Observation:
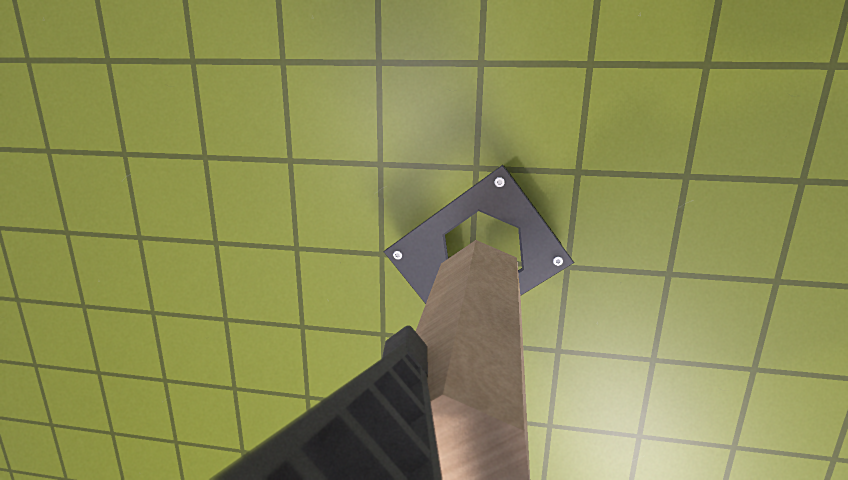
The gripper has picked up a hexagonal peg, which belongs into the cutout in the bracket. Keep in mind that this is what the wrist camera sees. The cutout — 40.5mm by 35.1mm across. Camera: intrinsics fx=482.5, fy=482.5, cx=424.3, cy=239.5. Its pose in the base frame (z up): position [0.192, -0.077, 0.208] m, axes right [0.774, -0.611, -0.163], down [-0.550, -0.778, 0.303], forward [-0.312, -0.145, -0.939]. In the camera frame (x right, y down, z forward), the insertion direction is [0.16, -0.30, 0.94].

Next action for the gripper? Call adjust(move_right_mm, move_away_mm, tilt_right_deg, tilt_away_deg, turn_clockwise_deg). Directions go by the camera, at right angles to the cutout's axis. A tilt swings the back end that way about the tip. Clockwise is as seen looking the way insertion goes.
adjust(-0.8, 0.7, 0, 0, 0)
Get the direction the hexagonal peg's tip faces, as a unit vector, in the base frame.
[0.00, 0.00, -1.00]
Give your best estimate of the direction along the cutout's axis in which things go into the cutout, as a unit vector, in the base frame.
[0.00, 0.00, -1.00]
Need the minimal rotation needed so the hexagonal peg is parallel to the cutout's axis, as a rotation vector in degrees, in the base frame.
[0, 0, 0]
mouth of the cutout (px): (483,252)
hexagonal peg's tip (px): (480,280)
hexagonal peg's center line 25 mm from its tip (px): (476,307)
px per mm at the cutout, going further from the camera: 2.0
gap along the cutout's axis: 37.6 mm
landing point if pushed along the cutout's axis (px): (485,250)
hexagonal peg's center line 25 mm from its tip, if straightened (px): (477,307)
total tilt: 0°
